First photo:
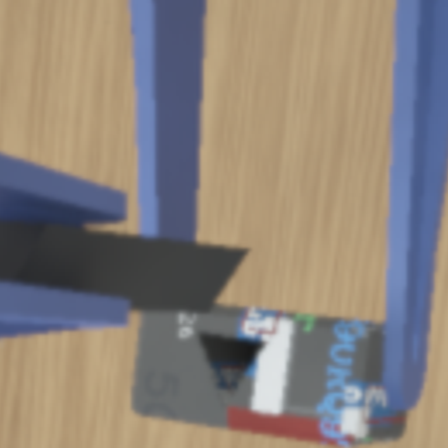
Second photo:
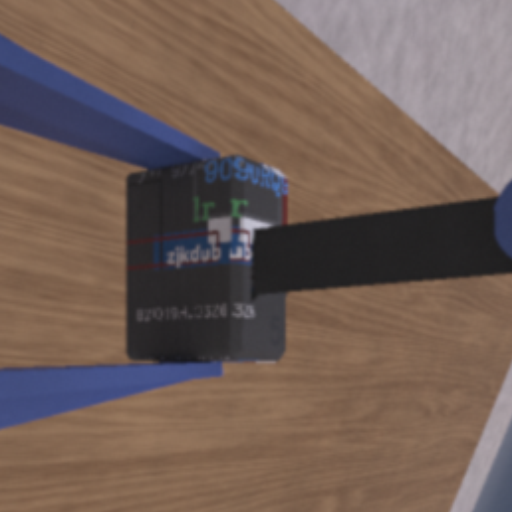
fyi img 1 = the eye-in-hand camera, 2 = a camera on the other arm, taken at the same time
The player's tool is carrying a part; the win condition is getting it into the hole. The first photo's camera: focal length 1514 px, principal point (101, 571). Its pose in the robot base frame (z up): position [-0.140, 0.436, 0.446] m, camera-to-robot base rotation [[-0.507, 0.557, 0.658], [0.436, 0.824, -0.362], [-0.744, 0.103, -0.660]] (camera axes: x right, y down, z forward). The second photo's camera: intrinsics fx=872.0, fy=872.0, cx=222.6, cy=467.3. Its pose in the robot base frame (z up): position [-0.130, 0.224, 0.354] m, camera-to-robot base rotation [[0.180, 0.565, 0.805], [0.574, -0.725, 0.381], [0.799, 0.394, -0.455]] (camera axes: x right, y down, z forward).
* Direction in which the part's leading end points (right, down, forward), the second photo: [-0.83, -0.04, 0.55]
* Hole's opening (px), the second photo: (262, 271)
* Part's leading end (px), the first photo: (213, 268)
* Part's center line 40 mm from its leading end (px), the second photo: (475, 241)
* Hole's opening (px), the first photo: (229, 359)
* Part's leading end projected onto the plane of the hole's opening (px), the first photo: (236, 272)
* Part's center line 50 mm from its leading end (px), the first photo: (62, 255)

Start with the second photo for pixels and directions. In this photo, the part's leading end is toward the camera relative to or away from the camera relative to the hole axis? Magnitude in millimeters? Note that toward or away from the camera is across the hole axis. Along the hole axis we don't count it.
Toward, 14 mm

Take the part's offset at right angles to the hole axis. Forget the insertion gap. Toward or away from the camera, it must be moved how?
Away from the camera
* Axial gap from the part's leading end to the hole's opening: 9 mm

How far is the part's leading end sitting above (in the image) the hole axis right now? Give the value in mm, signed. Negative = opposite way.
1
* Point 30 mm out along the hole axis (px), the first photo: (149, 355)

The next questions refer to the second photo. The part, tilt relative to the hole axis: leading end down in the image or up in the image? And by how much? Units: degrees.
Down, 1°
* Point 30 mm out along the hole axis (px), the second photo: (397, 260)

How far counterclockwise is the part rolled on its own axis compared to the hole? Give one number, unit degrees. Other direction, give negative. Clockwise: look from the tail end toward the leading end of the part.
1
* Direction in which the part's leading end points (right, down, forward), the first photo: [0.45, -0.14, 0.88]

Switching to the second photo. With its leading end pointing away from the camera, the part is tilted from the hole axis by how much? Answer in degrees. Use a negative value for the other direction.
-2
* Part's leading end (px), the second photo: (263, 264)
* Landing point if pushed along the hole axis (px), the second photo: (222, 267)

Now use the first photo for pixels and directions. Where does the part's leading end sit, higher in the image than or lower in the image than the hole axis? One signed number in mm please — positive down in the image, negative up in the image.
-14

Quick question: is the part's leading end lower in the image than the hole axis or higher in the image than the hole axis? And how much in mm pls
Higher, 14 mm
